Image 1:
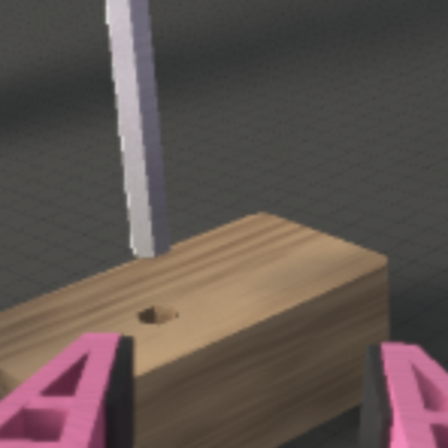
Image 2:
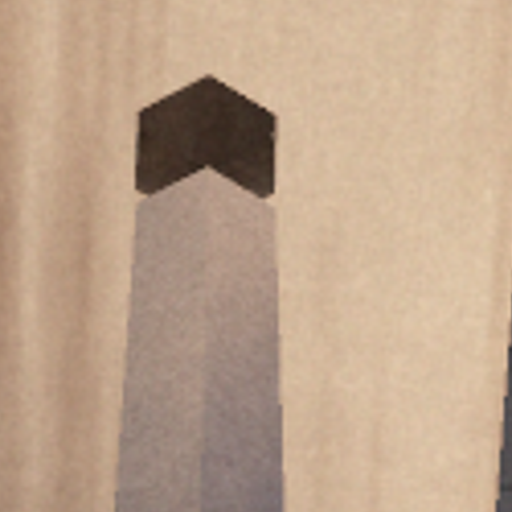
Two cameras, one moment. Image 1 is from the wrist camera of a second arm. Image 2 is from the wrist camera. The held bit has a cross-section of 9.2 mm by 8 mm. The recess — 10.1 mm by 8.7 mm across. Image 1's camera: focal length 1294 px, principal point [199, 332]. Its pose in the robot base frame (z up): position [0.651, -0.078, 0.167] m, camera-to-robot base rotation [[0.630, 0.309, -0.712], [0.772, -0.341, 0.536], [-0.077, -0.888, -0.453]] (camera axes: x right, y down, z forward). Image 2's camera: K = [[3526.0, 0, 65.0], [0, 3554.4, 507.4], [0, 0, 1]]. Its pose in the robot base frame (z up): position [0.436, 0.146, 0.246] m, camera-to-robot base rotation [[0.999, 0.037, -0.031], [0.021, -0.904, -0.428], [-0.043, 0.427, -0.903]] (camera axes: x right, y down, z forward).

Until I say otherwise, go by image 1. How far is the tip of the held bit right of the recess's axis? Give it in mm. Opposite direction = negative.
0
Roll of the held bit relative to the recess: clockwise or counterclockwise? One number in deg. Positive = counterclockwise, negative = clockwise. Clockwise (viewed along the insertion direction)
0
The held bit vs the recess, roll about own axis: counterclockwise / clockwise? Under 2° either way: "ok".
ok
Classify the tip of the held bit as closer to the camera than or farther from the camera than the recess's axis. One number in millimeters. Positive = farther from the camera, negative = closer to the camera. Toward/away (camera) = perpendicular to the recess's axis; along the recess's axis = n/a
0
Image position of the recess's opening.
[157, 315]
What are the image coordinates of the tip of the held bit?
[151, 252]
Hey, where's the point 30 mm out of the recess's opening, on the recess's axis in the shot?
[144, 189]
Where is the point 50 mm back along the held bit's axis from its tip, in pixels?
[129, 24]
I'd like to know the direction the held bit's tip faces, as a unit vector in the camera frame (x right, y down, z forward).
[0.08, 0.89, 0.45]
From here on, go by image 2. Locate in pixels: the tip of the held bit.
[204, 239]
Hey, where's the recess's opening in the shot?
[206, 152]
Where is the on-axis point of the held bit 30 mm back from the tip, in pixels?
[200, 454]
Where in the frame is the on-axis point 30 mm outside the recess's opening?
[202, 340]
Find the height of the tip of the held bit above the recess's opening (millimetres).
15 mm
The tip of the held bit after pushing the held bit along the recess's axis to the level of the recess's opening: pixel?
[206, 149]
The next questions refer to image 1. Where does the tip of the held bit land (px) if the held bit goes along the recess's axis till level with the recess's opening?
[158, 314]
